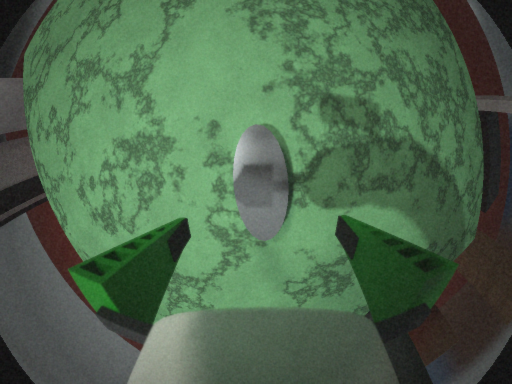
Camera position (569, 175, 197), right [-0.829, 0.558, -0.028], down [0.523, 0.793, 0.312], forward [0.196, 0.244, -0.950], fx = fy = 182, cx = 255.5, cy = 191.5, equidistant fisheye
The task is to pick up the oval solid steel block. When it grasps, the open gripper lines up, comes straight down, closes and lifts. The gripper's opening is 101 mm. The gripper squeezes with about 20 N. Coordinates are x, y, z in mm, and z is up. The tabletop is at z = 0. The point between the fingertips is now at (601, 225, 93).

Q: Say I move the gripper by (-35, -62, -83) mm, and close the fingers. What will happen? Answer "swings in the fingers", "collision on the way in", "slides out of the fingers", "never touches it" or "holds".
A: slides out of the fingers

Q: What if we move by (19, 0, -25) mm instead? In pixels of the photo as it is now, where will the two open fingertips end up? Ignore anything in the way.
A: (184, 223) and (305, 223)

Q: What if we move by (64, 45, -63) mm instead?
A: (196, 253) and (281, 255)

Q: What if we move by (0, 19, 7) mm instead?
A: (204, 253) and (348, 248)
